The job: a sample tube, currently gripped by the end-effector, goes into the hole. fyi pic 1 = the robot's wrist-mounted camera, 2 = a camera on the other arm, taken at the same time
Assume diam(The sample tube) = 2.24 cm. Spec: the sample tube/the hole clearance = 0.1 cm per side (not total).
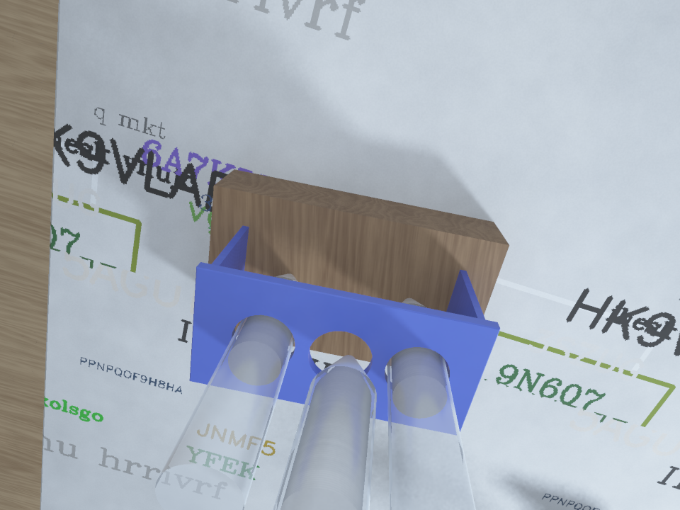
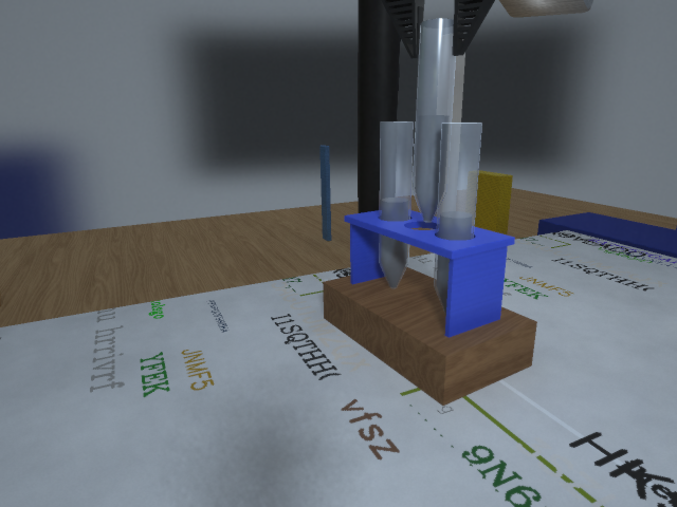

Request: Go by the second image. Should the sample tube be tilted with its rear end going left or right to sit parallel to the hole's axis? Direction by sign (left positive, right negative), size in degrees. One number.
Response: +0.8
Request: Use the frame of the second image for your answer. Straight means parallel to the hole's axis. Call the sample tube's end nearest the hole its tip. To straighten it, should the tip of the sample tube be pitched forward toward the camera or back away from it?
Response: The tip should be pitched back away from the camera.
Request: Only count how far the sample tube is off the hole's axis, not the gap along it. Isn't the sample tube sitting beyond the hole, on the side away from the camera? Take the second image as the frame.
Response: No
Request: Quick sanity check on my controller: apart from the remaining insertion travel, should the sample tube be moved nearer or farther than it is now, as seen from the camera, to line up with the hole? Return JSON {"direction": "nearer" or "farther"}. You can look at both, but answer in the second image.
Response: {"direction": "farther"}
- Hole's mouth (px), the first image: (340,358)
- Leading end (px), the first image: (348,361)
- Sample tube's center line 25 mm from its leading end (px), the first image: (340,405)
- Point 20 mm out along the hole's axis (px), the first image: (335,394)
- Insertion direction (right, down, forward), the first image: [0.08, -0.40, 0.91]
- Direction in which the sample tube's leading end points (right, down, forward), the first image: [0.12, -0.33, 0.94]
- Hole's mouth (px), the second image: (422,225)
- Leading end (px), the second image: (427,221)
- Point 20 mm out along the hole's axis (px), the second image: (423,195)
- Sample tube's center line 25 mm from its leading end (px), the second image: (430,183)
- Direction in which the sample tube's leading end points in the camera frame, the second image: [-0.01, 0.97, 0.23]
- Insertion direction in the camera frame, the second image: [0.02, 0.95, 0.30]
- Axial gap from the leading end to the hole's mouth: 3 mm
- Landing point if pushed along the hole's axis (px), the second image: (427,226)
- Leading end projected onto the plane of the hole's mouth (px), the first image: (349,356)
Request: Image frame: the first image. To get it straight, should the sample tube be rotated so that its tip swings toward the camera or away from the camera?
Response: Toward the camera
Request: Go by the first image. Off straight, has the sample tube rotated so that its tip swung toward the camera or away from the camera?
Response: Away from the camera
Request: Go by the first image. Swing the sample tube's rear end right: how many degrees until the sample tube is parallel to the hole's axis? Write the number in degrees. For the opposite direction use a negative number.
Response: +2.4
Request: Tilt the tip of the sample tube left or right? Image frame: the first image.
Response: Left
